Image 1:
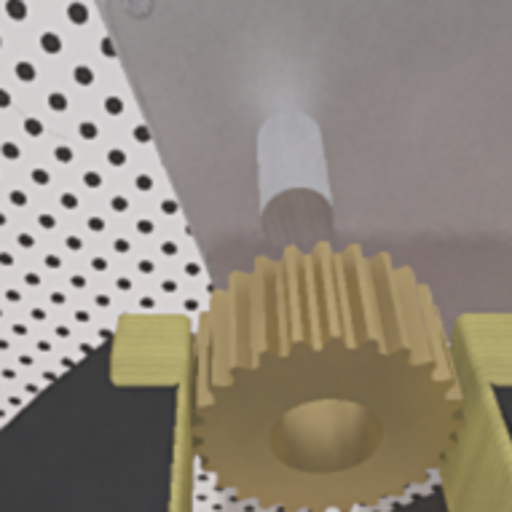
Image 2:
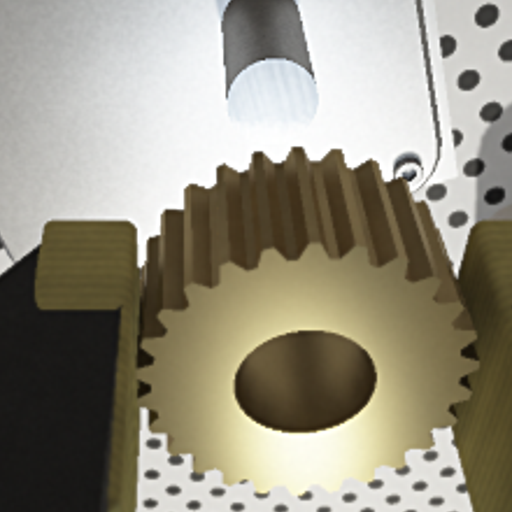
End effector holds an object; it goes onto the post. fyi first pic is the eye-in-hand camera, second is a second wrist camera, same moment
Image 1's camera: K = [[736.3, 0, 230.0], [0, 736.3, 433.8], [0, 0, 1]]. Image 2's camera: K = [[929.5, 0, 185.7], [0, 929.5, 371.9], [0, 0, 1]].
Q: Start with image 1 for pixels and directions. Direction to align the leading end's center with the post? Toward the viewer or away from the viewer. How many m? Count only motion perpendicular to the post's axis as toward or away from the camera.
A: Away, 0.0029 m

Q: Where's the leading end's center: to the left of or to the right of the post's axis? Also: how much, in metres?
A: Right, 0.0006 m

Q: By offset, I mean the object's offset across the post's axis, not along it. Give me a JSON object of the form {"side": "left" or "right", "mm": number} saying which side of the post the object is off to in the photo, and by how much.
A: {"side": "right", "mm": 0.6}
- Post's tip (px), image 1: (297, 220)
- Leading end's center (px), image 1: (315, 344)
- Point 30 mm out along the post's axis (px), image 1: (312, 369)
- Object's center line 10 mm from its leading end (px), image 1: (322, 409)
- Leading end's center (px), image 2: (290, 280)
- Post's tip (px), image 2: (272, 103)
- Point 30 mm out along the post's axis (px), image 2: (295, 259)
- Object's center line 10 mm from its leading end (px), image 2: (300, 352)
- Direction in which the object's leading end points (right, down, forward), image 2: [0.00, -0.68, 0.74]
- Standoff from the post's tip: 0.0290 m
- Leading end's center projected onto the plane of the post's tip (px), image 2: (269, 127)
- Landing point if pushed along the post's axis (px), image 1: (299, 201)
